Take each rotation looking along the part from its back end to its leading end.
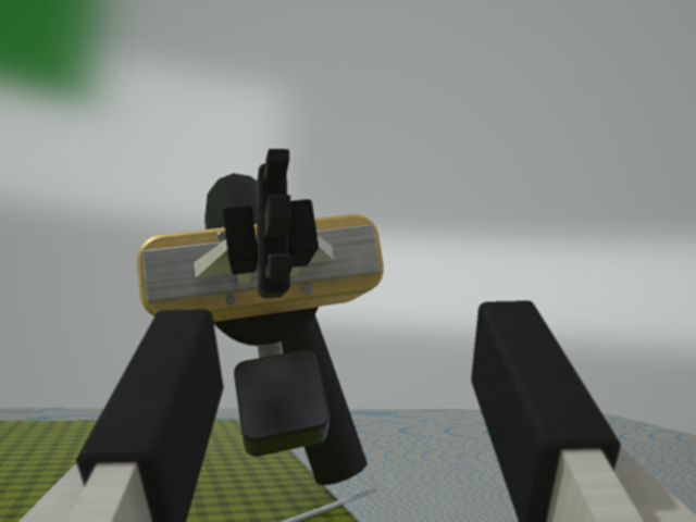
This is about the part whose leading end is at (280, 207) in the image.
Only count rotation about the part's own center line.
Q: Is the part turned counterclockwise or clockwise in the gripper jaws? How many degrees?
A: counterclockwise, 6.2°
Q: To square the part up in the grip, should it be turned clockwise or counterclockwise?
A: clockwise
